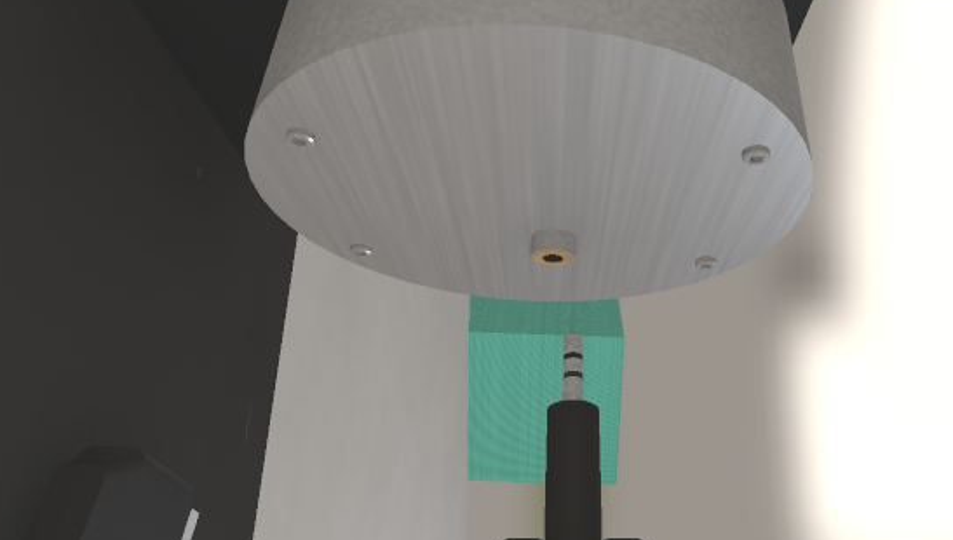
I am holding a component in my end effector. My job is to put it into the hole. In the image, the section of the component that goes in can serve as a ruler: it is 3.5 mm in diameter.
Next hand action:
Tilt the component's rear end 10° away from the camera, pivoting on its tip. Move the component 4 mm left and 1 mm towards the camera. Then push it straight in.
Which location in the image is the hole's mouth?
(553, 258)
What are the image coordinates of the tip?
(573, 335)
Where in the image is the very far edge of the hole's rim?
(553, 262)
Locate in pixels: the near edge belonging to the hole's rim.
(553, 254)
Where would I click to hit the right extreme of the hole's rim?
(563, 258)
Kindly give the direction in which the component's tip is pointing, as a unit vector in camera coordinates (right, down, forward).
[0.00, -0.75, 0.67]
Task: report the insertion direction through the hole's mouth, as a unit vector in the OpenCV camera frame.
[0.03, -0.85, 0.53]
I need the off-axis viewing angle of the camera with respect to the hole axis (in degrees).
67°
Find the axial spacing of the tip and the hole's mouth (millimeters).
15 mm
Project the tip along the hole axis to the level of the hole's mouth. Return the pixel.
(575, 260)
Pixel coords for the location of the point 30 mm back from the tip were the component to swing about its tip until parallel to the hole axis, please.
(568, 517)
